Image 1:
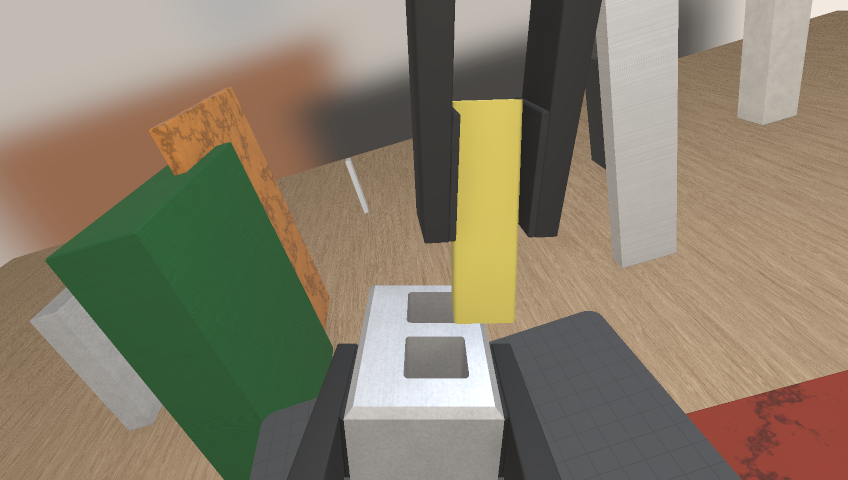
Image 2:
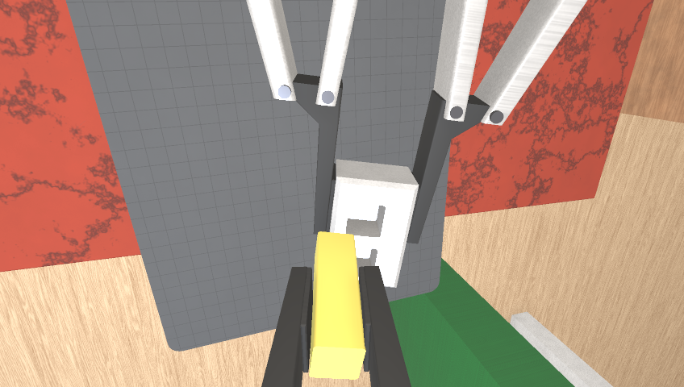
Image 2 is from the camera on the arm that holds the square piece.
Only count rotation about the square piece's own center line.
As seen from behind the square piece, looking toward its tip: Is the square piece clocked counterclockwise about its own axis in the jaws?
No
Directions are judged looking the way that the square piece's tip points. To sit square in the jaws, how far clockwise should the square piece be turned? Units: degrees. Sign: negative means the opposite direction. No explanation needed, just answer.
-8
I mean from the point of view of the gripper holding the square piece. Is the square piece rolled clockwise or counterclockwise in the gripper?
Clockwise
